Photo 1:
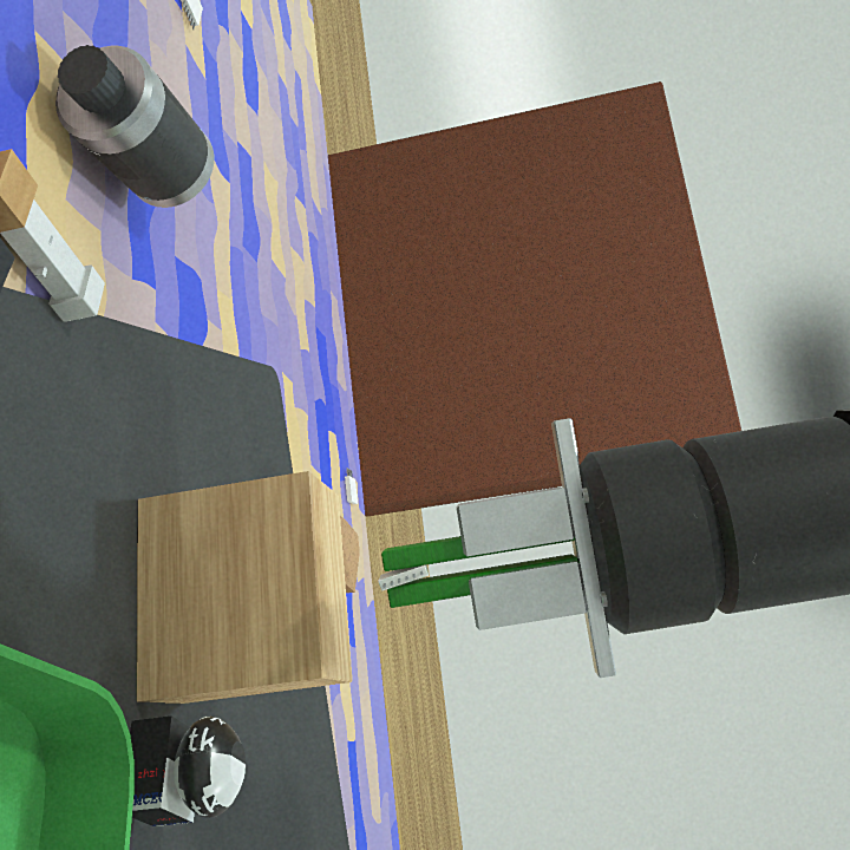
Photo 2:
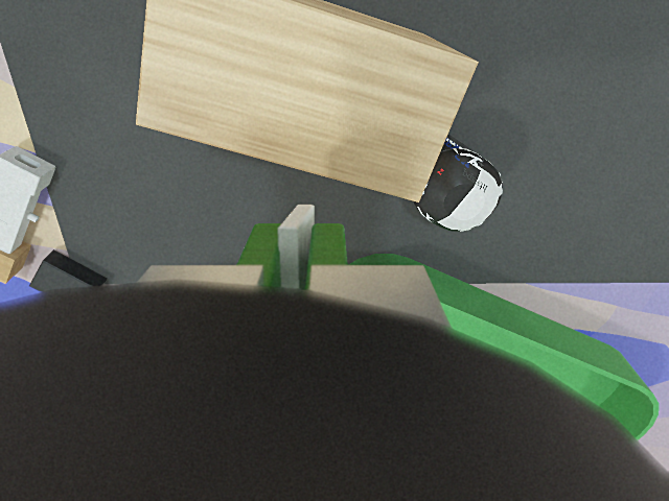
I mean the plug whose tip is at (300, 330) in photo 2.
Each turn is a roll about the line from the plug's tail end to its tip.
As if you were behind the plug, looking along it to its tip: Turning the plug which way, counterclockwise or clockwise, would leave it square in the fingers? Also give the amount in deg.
Counterclockwise, 9 degrees
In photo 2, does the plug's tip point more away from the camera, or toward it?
Away
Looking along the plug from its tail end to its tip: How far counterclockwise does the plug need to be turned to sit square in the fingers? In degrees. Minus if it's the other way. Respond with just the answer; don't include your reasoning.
+9
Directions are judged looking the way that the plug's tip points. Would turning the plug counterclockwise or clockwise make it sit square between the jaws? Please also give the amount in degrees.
Counterclockwise, 9 degrees
